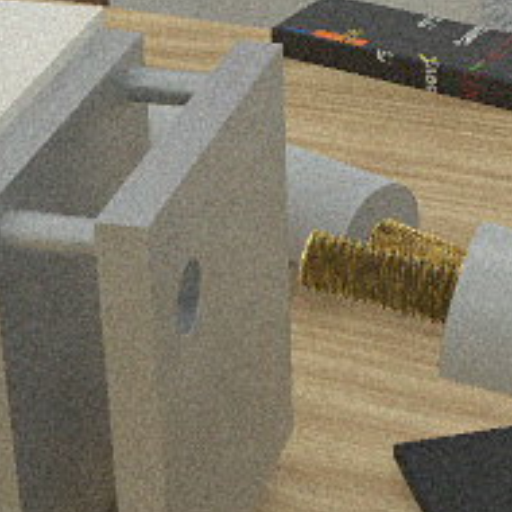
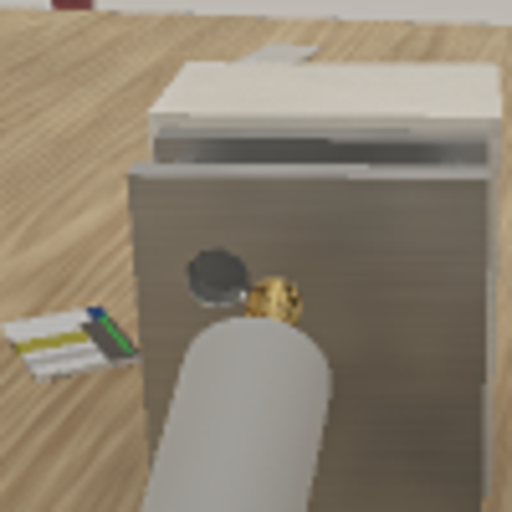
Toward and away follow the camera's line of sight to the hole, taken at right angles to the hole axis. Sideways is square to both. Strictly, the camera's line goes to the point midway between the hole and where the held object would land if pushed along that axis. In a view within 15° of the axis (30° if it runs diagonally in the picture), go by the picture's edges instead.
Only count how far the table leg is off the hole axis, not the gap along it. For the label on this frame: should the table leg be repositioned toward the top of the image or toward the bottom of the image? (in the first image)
Bottom
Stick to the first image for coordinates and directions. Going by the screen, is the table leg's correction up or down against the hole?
The correction is down on the screen.
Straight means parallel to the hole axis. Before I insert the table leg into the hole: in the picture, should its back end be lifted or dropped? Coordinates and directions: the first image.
Lifted
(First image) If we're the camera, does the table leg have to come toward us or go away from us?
toward us
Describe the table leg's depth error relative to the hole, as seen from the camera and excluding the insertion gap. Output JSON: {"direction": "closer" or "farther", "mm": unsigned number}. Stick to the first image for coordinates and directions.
{"direction": "farther", "mm": 8.5}
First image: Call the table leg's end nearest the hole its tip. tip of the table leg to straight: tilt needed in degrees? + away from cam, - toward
+4°
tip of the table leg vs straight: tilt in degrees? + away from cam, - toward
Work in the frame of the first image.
-4°
